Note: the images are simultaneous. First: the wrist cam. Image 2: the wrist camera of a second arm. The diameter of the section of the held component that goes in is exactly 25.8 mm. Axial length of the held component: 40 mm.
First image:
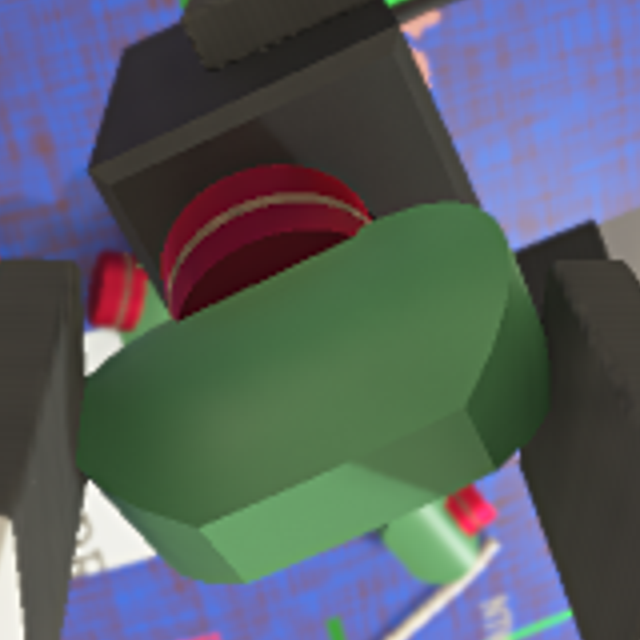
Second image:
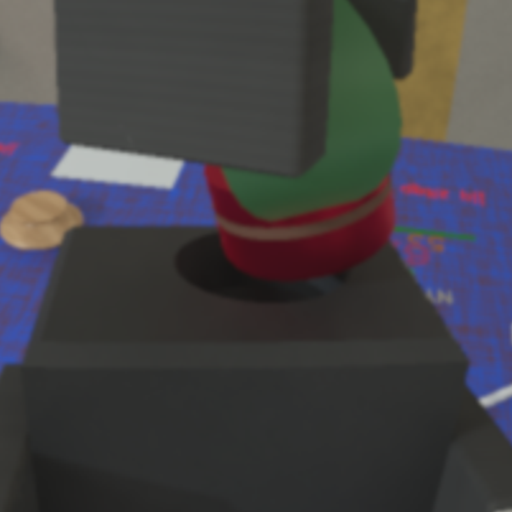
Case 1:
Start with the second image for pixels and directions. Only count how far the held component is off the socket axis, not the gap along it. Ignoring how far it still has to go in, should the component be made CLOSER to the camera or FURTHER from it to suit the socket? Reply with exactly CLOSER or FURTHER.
CLOSER
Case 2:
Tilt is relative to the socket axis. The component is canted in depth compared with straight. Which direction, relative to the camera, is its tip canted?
Away from the camera
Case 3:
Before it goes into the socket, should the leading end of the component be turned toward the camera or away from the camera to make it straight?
toward
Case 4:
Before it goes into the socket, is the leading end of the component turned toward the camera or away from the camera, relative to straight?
away
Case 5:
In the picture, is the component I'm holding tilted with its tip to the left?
No
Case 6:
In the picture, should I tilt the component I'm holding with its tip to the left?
Yes
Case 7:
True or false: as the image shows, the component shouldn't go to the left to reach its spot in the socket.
False
